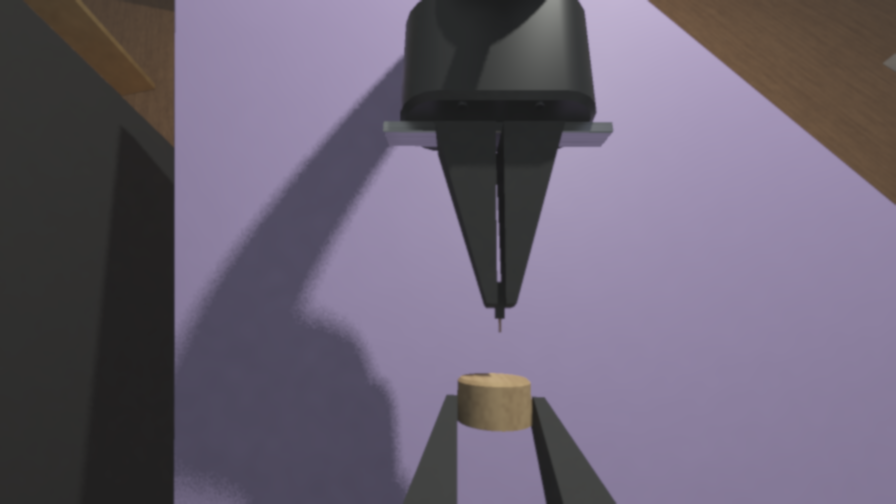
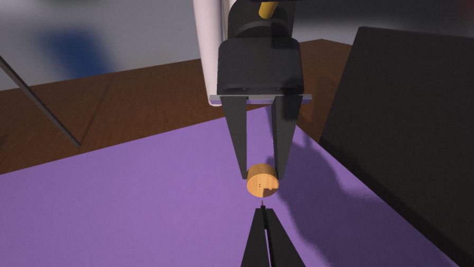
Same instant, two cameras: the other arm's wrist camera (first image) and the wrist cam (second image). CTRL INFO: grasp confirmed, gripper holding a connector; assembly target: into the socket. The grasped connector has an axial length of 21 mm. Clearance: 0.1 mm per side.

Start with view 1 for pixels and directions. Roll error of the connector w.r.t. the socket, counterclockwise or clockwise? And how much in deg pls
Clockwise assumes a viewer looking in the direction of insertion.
Can't tell exactly from this view: probably between 15° clockwise and 40° counterclockwise. A closer look or another angle would help.

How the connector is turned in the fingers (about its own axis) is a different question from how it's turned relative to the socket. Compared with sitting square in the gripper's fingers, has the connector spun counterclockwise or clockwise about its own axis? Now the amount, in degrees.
Unclear from this view: somewhere between 17° clockwise and 38° counterclockwise. I'd look again from closer, or from another side.
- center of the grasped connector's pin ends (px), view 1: x=500, y=332
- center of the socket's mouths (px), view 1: x=501, y=378
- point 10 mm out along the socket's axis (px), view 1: x=500, y=352
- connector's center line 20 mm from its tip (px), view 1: x=499, y=285
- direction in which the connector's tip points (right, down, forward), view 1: [-0.02, 0.97, -0.25]
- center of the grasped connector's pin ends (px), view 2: x=261, y=201
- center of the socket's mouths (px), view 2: x=259, y=185
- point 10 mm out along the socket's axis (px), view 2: x=260, y=194
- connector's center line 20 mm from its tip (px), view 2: x=264, y=225
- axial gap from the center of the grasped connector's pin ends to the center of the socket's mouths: 17.9 mm
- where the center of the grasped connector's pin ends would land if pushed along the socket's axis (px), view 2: x=259, y=185
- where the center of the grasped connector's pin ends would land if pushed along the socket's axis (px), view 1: x=501, y=378

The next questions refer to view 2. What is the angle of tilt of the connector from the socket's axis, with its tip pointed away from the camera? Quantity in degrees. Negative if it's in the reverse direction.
0
